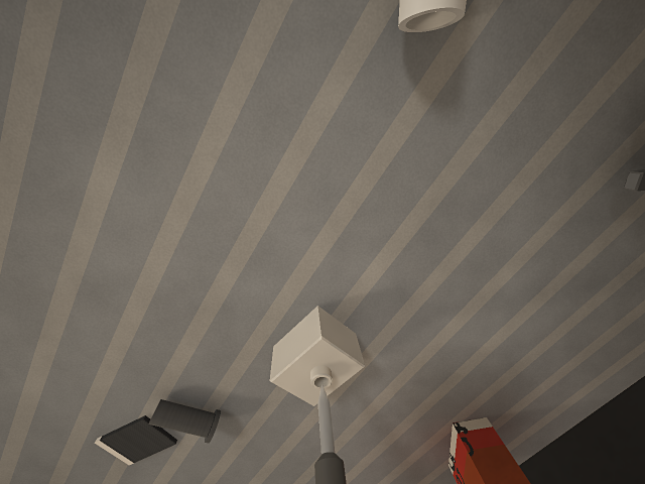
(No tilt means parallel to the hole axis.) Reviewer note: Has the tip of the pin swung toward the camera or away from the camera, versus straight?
The tip has swung 9° toward the camera.
